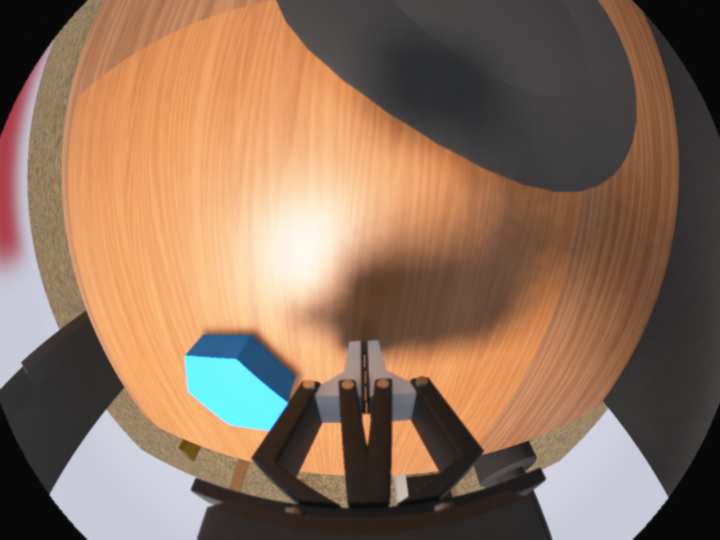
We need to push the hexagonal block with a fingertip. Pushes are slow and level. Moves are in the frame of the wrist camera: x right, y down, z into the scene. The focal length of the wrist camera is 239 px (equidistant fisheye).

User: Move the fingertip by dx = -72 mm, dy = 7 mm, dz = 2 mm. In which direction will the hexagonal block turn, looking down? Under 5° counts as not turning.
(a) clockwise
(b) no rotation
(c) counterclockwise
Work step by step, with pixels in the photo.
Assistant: The push goes from [364, 355] to [239, 358].
In the photo, it goes mostly left.
The center of mass is at [237, 386].
The push's line passes above the center of mass.
Pushing left, above the center of mass, turns it counterclockwise.
Answer: c
